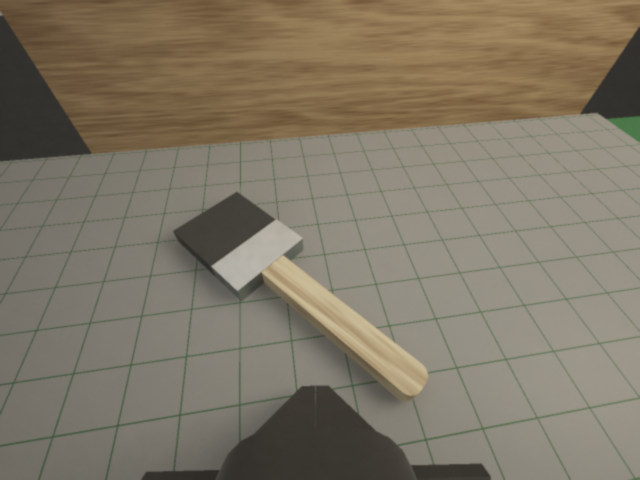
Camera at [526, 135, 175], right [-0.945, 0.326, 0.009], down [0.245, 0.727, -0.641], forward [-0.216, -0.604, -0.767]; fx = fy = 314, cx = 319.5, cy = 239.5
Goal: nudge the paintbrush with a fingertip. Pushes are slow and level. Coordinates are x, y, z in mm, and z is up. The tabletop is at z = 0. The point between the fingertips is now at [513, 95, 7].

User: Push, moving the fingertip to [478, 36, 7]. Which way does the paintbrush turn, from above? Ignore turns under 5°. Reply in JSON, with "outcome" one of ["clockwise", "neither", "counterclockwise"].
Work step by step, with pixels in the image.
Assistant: The push goes from [315, 392] to [337, 277].
In the image, it goes mostly up.
The center of mass is at [270, 266].
The push's line passes right of the center of mass.
Pushing up, right of the center of mass, turns it counterclockwise.
Answer: {"outcome": "counterclockwise"}
